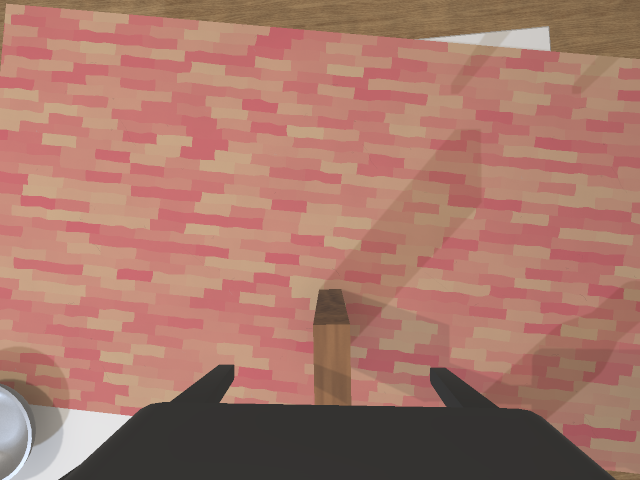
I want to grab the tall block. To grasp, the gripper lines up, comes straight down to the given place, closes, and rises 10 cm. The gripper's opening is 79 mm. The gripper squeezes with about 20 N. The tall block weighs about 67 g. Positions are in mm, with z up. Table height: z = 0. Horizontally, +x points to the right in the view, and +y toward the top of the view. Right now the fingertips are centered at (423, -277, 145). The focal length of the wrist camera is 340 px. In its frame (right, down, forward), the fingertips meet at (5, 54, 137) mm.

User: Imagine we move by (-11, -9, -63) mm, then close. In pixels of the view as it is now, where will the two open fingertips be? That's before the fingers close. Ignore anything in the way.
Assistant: (245, 343) and (379, 345)

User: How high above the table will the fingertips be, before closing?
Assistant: 82 mm

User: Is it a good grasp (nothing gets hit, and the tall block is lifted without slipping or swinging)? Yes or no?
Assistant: Yes
